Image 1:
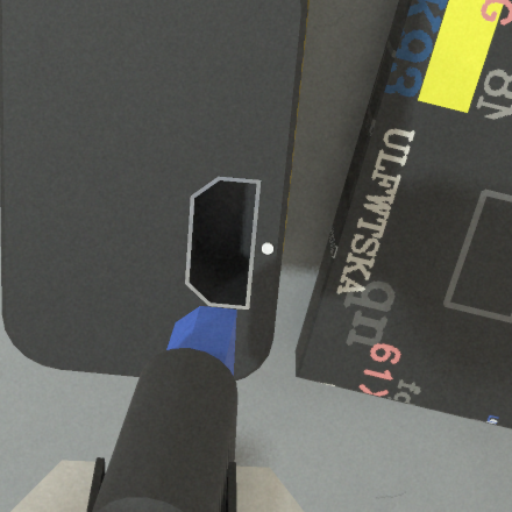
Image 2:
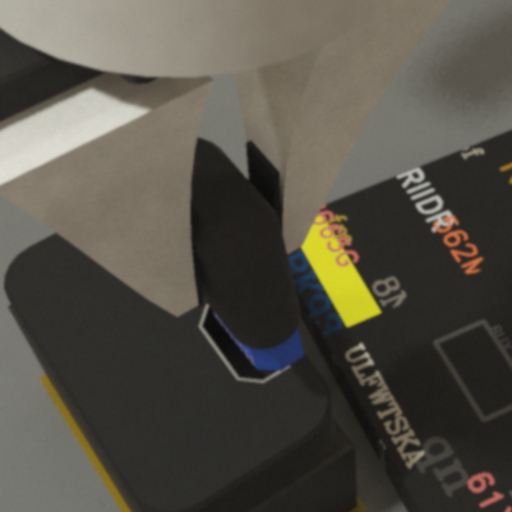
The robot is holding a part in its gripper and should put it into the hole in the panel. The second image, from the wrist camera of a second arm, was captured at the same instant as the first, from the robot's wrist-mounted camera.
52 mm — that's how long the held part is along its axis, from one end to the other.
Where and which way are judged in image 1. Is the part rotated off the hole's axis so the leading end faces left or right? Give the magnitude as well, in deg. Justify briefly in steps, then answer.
Leading end at (204, 368)
30 mm back along its center line: (170, 501)
If it were straight, that would be at (185, 502)
The difference has a component of 15.3 px left
At about 7.88 px/mm, that's 15.3 / 7.88 = 1.9 mm
Its tail end leans asin(1.9 / 30) = 4° that way, so its leading end points right
Final answer: 4 deg right

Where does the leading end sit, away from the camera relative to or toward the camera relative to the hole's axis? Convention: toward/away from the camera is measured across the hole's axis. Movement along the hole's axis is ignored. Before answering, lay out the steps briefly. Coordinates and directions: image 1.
Image 1: leading end at (204, 368), hole at (221, 243)
Image 2: leading end at (254, 329), hole at (239, 340)
Let g be the gap along the axis, d the offset away from image 1's camera, and s the offset to the right in image 1
s ≈ 0.0 mm
In image 1 it looks 19.3 mm out along the axis: 0.46 g + 0.89 d = 19.3
In image 2 it looks 1.4 mm out along the axis: 0.5 g - 0.82 d + 0.27 s = 1.4
Solving: g = 20.8 mm, d = 11.0 mm
Final answer: away

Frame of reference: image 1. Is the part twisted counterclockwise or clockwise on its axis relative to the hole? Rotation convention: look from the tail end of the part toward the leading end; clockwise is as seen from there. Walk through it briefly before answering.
Across its leading end, its midline runs from (174, 365) to (233, 371)
Matched to the hole, that would run from (174, 364) to (233, 372)
So it's rolled about 2° counterclockwise
Final answer: counterclockwise
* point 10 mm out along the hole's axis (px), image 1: (217, 272)
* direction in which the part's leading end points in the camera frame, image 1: [0.13, -0.38, 0.92]
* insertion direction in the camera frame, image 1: [0.06, -0.39, 0.92]
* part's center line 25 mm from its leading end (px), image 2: (234, 266)
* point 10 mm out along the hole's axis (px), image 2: (234, 317)
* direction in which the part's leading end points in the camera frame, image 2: [0.06, 0.47, 0.88]
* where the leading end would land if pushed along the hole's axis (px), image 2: (263, 377)
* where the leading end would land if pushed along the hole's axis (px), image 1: (213, 299)

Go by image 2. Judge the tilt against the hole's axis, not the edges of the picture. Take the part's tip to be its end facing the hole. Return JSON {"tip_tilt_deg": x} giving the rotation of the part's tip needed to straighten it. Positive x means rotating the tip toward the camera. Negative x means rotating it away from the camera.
{"tip_tilt_deg": 2}

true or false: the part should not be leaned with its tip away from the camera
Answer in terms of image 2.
true
